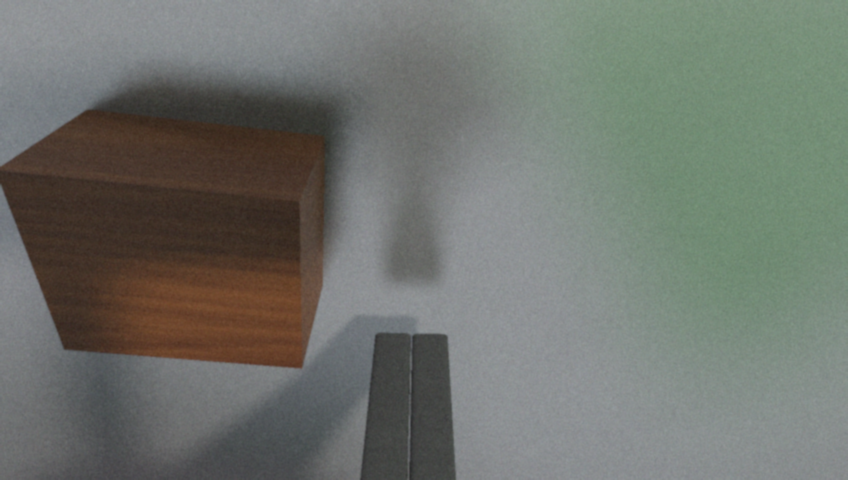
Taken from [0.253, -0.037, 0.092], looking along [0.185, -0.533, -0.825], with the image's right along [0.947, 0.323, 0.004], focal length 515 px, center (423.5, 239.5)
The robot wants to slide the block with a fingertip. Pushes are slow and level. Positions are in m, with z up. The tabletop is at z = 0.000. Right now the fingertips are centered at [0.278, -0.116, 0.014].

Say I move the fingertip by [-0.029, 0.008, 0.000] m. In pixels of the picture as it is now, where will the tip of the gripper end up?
[283, 288]

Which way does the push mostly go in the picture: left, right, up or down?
left

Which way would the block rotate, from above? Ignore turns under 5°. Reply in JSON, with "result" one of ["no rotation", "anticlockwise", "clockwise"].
{"result": "no rotation"}
